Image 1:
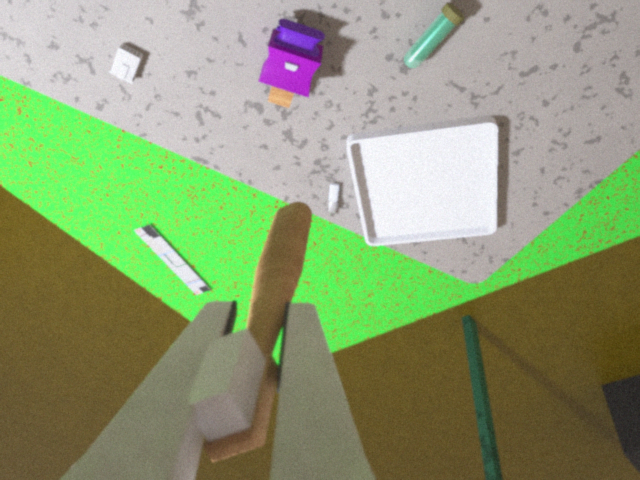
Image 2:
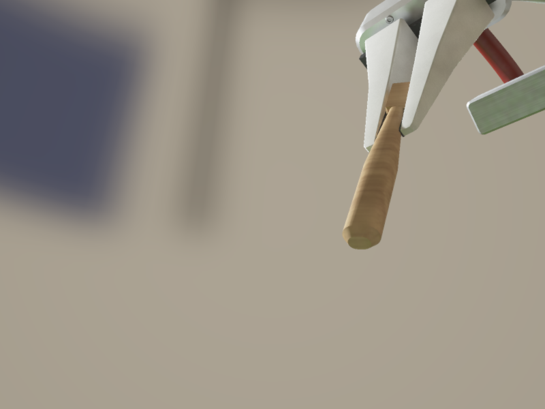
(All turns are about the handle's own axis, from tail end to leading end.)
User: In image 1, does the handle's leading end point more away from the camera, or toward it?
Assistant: Away
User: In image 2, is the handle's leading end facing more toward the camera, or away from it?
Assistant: Toward
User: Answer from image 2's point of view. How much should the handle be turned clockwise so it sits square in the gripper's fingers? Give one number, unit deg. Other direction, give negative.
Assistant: -26.4
